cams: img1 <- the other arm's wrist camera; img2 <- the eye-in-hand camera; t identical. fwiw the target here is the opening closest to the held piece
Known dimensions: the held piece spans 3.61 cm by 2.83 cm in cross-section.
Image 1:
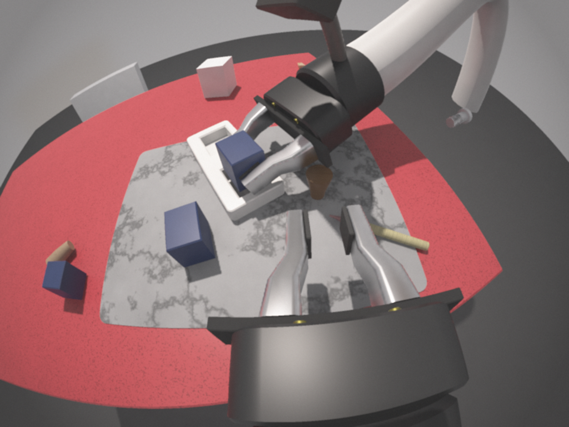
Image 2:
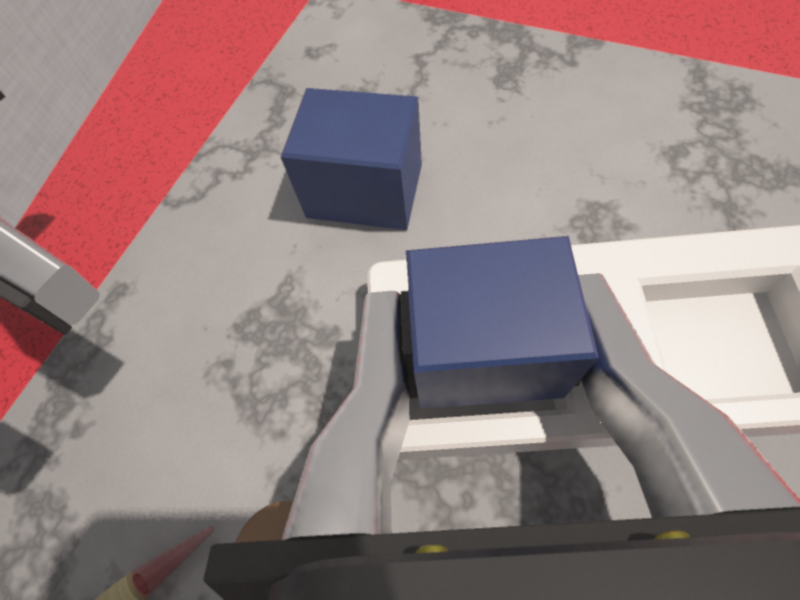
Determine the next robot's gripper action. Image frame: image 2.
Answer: It's lined up and straight, so slide it straight in.
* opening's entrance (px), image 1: [245, 174]
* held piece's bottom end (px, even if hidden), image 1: [244, 173]
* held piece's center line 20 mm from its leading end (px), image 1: [240, 157]
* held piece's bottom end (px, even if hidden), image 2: [484, 351]
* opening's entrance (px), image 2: [479, 352]
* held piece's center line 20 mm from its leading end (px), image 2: [490, 322]
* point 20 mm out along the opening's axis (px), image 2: [485, 323]
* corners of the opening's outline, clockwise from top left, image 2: [400, 303], [544, 291], [568, 407], [407, 419]
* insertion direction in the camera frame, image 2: [0.08, 0.43, 0.90]
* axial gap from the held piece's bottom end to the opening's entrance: 0.2 mm
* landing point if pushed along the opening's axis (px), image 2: [484, 352]
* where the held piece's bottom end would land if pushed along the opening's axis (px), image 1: [244, 173]
